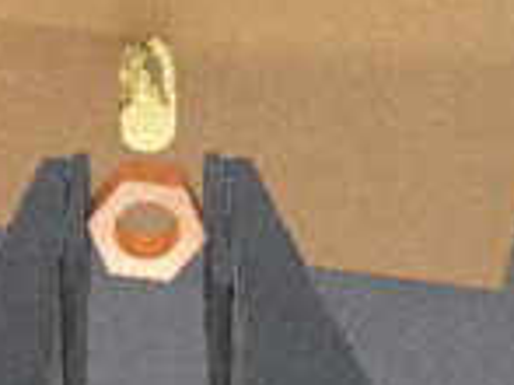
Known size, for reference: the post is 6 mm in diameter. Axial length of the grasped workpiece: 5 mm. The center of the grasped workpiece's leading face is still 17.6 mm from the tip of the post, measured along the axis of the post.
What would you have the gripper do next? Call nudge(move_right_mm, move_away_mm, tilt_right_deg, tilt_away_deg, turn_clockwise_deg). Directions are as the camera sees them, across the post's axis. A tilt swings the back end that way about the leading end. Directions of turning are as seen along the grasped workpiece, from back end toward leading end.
nudge(0.1, -0.1, 0, 0, 0)
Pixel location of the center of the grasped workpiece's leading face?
[146, 205]
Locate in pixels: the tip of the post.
[147, 127]
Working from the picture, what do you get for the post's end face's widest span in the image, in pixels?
55 px
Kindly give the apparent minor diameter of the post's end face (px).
51 px
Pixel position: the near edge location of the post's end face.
[147, 102]
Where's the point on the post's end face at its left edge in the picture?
[119, 127]
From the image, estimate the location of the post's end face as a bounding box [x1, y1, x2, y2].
[120, 102, 175, 152]
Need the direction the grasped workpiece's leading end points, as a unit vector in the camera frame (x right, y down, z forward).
[0.00, -0.47, 0.88]
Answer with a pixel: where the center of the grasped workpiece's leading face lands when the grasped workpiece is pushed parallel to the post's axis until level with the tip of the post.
[147, 128]
